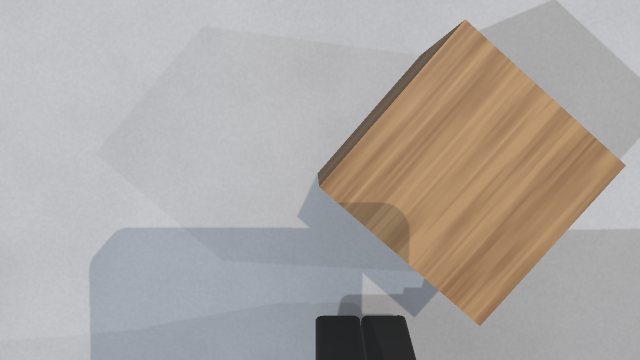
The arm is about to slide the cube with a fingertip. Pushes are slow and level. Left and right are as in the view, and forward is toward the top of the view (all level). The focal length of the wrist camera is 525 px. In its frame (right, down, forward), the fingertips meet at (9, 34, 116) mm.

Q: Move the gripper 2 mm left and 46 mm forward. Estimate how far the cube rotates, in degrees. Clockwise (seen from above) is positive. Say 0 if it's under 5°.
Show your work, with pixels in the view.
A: The push goes from (359, 335) to (351, 125).
In the view, it goes mostly up.
The center of mass is at (445, 170). Projected to the push's height, it's at (431, 166).
The push's line passes left of the center of mass.
Pushing up, left of the center of mass, turns it clockwise.
Answer: 36
